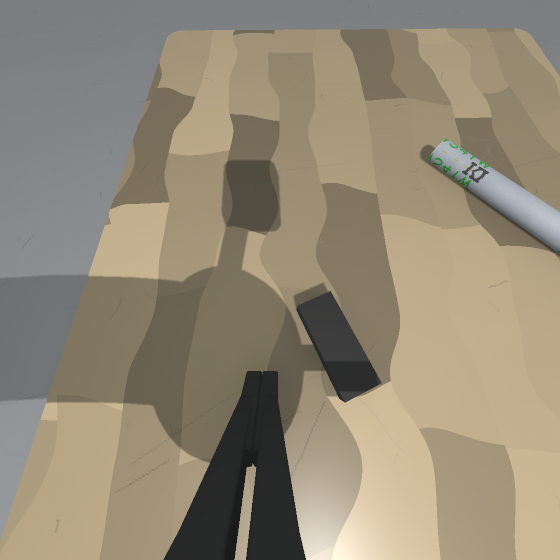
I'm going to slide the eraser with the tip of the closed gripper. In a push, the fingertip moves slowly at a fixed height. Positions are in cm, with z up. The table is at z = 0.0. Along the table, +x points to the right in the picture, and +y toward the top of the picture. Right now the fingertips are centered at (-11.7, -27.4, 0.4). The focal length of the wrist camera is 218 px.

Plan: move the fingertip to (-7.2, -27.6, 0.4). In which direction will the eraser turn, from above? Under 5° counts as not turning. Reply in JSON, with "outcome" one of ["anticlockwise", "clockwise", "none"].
{"outcome": "anticlockwise"}
